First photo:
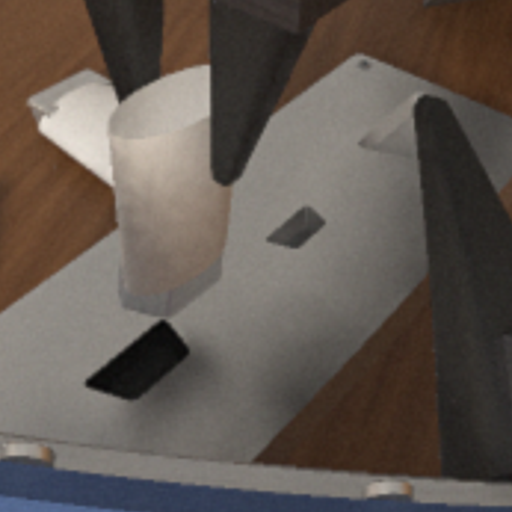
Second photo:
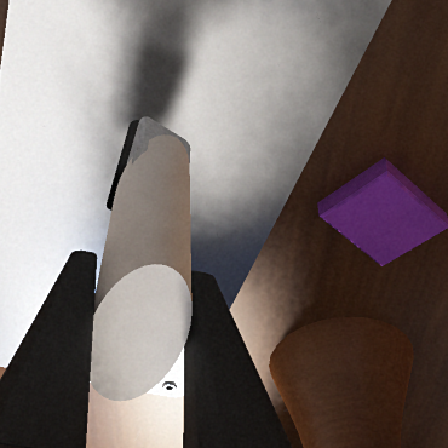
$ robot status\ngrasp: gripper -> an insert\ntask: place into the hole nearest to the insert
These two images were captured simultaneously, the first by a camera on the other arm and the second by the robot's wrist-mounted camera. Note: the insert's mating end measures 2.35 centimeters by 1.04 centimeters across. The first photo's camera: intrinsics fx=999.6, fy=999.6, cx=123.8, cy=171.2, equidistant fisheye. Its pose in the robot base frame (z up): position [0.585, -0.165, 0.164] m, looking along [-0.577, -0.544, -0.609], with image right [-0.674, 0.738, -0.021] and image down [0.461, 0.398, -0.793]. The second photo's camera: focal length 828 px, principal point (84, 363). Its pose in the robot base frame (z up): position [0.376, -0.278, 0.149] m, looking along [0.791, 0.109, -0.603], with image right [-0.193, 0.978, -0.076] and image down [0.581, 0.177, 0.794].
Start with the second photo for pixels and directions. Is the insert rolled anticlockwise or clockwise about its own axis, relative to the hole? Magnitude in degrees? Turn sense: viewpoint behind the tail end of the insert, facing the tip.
0°
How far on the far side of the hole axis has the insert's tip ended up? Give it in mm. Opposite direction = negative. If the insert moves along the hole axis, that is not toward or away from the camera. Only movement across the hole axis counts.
-10.6
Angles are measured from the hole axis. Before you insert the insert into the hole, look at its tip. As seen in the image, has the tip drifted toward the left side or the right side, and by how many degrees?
The right side, 2 degrees
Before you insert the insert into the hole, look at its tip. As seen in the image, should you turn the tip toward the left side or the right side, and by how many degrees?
The left side, 2 degrees
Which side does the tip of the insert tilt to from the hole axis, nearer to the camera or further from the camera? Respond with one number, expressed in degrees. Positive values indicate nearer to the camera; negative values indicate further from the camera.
-3
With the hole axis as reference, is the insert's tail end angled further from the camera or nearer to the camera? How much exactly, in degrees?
3° nearer
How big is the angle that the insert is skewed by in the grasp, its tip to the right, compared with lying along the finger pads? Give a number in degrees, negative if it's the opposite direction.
4
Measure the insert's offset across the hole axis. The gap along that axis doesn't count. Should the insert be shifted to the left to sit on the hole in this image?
Yes
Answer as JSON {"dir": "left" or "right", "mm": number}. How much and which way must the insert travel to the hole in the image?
{"dir": "left", "mm": 1.8}
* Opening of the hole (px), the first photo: (143, 363)
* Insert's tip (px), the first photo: (176, 288)
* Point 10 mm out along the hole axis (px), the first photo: (142, 328)
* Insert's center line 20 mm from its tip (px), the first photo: (177, 205)
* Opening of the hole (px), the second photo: (143, 171)
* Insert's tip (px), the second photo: (152, 172)
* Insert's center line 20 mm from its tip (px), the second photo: (145, 242)
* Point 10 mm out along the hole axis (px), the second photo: (141, 204)
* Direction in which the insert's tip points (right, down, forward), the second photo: [0.11, -0.75, 0.65]
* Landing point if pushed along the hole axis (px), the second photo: (154, 129)
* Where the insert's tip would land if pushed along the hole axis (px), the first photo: (175, 332)
